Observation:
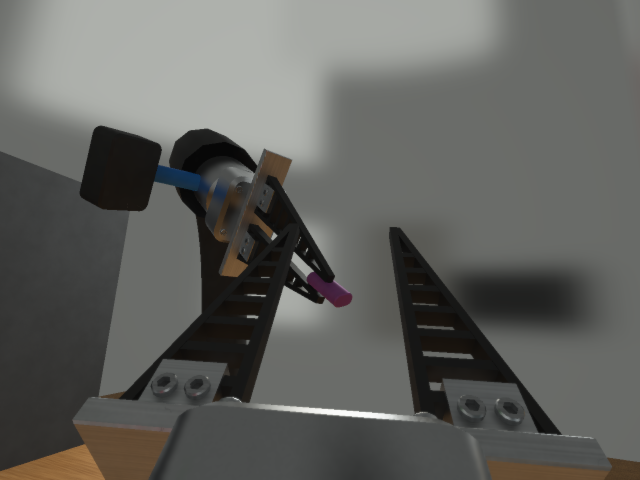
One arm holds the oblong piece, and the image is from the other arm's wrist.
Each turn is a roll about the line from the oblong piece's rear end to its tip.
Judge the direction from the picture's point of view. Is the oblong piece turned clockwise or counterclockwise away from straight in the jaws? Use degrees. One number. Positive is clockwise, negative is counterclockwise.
-17.7

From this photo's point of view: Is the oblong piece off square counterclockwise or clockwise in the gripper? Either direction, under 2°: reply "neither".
counterclockwise

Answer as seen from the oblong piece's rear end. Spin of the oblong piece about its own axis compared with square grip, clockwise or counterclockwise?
clockwise

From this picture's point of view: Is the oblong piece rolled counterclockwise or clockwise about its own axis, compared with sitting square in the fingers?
counterclockwise
